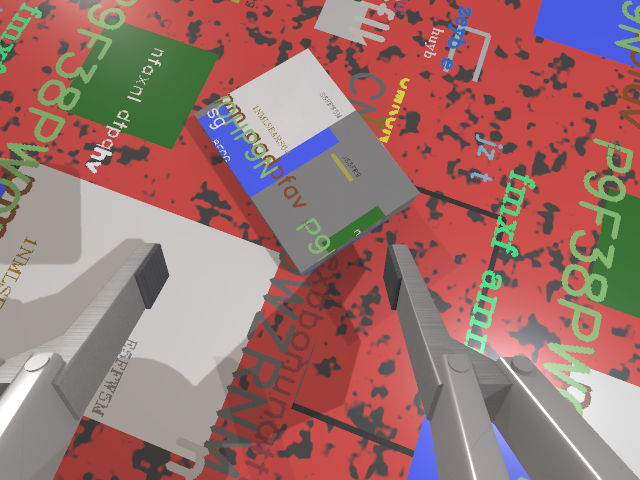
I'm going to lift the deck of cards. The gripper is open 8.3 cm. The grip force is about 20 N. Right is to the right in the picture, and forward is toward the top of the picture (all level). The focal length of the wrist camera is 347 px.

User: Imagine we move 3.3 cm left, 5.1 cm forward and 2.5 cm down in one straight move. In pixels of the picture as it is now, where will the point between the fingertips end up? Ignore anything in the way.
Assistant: (216, 162)

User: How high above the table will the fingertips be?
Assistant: -0.1 cm

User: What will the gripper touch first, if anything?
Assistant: The deck of cards
